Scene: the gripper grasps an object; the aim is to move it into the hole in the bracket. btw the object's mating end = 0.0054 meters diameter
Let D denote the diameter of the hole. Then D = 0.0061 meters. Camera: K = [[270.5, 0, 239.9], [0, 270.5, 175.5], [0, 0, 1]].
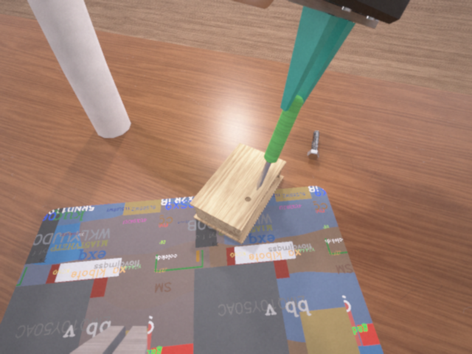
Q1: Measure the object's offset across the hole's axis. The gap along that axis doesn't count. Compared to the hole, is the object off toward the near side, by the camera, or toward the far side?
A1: Toward the far side, 9 mm.
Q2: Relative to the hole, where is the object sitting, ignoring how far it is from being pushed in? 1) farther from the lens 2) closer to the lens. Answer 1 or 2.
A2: 1
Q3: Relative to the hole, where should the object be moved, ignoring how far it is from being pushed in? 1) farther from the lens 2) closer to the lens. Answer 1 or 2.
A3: 2
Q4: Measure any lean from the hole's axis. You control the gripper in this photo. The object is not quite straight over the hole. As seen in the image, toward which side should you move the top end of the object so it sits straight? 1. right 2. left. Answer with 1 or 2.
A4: 2
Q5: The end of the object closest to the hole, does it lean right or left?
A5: It leans left.
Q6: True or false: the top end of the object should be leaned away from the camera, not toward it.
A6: False
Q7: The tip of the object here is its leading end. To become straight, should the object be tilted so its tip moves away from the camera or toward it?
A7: It should be tilted so its tip moves away from the camera.
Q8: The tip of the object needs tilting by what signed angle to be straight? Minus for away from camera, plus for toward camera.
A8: -16°
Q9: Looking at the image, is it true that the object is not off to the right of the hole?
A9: No
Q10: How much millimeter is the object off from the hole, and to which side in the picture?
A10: 8 mm to the right
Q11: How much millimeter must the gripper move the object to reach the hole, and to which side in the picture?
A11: 8 mm to the left
